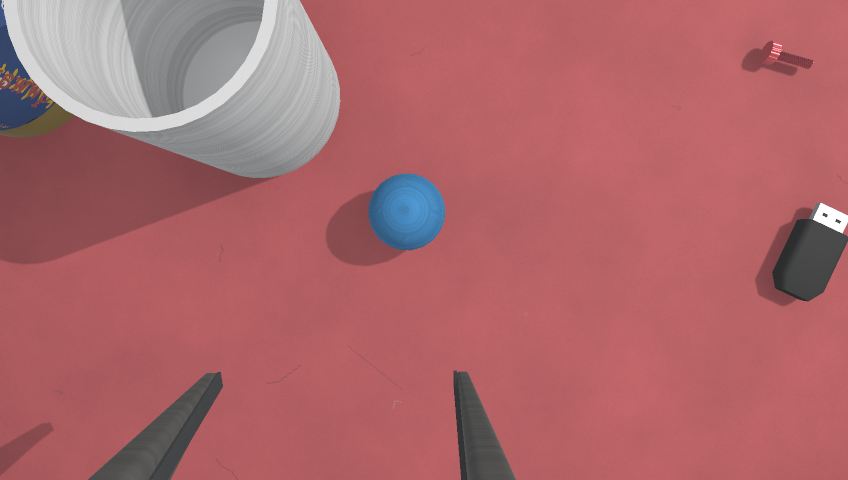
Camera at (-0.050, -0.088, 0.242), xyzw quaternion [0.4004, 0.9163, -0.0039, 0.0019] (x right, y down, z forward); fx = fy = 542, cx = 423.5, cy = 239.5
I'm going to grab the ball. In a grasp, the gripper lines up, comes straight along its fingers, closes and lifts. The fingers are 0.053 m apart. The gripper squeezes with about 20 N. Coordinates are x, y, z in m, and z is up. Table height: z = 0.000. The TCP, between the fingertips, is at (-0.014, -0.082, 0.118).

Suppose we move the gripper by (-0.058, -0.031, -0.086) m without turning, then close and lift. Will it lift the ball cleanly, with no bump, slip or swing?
No

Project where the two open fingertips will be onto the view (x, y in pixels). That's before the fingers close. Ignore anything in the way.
(349, 159) and (486, 158)
